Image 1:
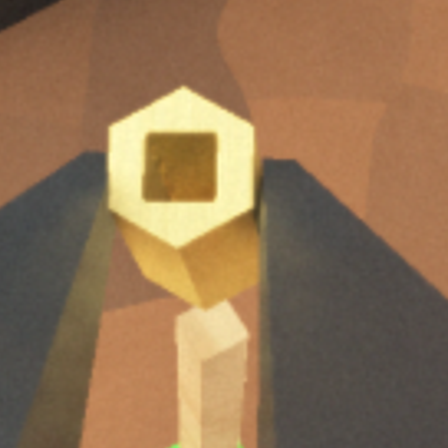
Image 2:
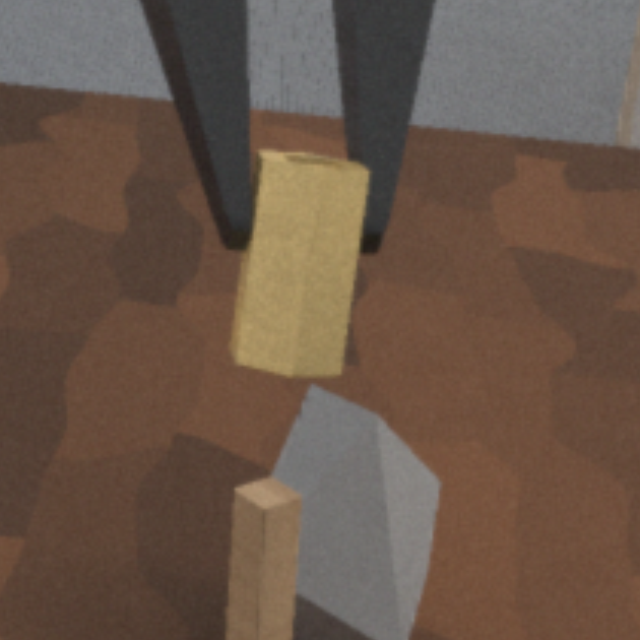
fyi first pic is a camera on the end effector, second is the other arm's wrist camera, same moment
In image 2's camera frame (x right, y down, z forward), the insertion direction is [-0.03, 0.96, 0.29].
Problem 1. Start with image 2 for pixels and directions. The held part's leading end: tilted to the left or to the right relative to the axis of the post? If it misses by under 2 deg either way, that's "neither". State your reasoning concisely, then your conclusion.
Leading end at [284, 364]
20 mm back along its center line: [306, 205]
If it were straight, that would be at [294, 211]
The difference has a component of 11.5 px to the right
At about 8.29 px/mm, that's 11.5 / 8.29 = 1.4 mm
Its tail end leans asin(1.4 / 20) = 4° that way, so its leading end points to the left
Final answer: Left

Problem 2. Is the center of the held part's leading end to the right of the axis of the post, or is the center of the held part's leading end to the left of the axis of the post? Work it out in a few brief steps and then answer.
Leading end at [284, 364], post at [268, 492]
Gap along the axis ≈ 18.6 mm
Pushed straight on, it lands at [275, 499]
Its miss has a component of 7.5 px to the right
Scale that way ≈ 7.92 px/mm
Offset = 7.5 / 7.92 = 0.9 mm
Final answer: Right

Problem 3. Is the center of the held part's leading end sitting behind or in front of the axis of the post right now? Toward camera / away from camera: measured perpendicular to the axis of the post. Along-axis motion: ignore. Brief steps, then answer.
Image 2: leading end at [284, 364], post at [268, 492]
Image 1: leading end at [207, 242], post at [212, 326]
Let g be the gap along the axis, d the offset away from image 2's camera, and s the offset to the right in image 2
s ≈ 1.0 mm
In image 2 it looks 15.7 mm out along the axis: 0.88 g + 0.47 d = 15.7
In image 1 it looks 8.8 mm out along the axis: 0.38 g - 0.91 d + 0.14 s = 8.8
Solving: g = 18.7 mm, d = -1.7 mm
Final answer: In front

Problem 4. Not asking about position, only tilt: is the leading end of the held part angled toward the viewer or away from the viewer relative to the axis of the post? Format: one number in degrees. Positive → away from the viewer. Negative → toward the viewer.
-11

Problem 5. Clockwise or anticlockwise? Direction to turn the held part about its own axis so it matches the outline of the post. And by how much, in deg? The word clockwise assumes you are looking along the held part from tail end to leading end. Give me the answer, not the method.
Anticlockwise, 34 deg
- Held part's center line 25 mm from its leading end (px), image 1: [180, 168]
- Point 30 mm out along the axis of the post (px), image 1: [214, 208]
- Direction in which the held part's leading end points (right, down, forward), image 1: [0.12, 0.26, 0.96]
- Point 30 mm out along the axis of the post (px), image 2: [282, 273]
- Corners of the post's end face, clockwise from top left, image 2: [233, 488], [271, 476], [303, 496], [264, 509]
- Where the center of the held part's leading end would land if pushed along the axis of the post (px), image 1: [206, 312]

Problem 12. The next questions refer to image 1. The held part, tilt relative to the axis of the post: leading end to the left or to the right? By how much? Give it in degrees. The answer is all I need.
Right, 6 deg

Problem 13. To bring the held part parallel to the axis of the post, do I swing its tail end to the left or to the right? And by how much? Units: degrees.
Right, 6 deg
